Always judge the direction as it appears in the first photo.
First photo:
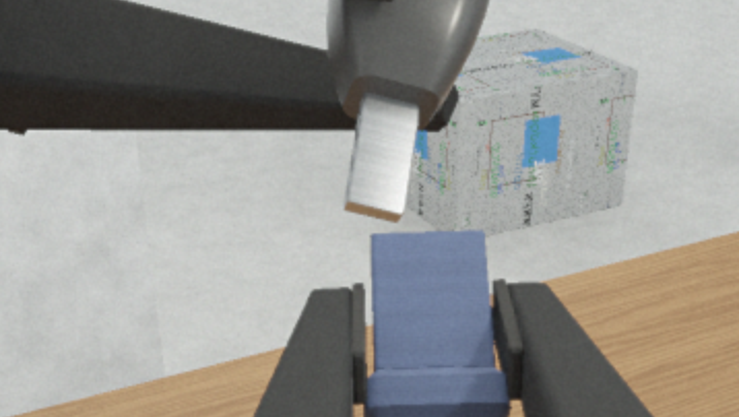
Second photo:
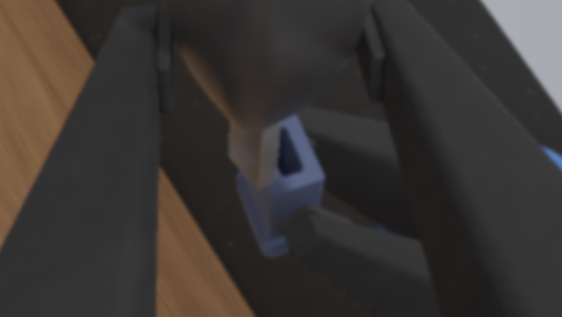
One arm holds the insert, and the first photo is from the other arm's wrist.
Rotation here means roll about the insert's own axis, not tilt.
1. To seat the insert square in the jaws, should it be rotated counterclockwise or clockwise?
Counterclockwise
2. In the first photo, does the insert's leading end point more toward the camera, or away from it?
Toward
